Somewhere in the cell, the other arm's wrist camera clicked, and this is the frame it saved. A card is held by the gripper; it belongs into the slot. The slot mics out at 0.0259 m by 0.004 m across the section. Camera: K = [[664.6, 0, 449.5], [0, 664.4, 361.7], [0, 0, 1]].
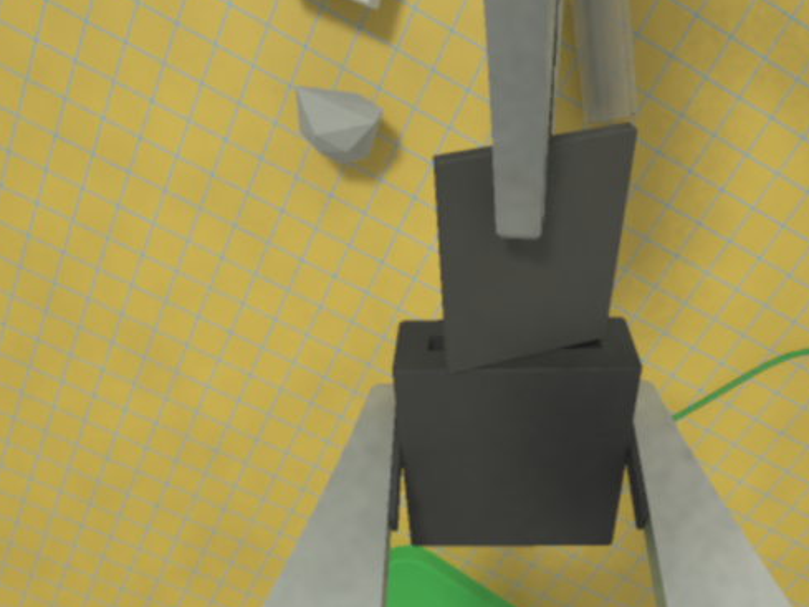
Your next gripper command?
Tilt the card's back end 7 degrees to the far side, pivoting on its leading end. Twist it 17 degrees clockwise, as seen from its back end. Move the card 1.9 mm left and 3.5 mm to the far side. Then guide it straight in.
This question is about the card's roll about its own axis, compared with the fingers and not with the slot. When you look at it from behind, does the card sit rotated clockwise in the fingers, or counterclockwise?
counterclockwise
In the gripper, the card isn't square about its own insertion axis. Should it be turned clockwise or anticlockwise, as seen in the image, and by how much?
clockwise, 27°
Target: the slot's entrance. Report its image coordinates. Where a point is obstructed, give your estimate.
(513, 342)
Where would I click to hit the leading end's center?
(526, 351)
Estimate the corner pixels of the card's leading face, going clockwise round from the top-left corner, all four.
(445, 364), (599, 329), (605, 338), (449, 374)
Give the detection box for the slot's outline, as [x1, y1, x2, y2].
[427, 333, 602, 350]
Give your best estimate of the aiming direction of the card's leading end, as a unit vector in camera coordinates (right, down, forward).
[0.04, 0.73, 0.68]
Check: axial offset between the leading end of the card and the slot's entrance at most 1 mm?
Yes
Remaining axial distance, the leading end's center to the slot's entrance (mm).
0.9 mm
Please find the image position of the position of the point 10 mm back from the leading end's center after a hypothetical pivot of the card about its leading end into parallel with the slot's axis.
(529, 291)
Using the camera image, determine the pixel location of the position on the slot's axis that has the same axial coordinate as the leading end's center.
(514, 337)
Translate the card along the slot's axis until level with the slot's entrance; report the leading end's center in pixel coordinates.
(526, 356)
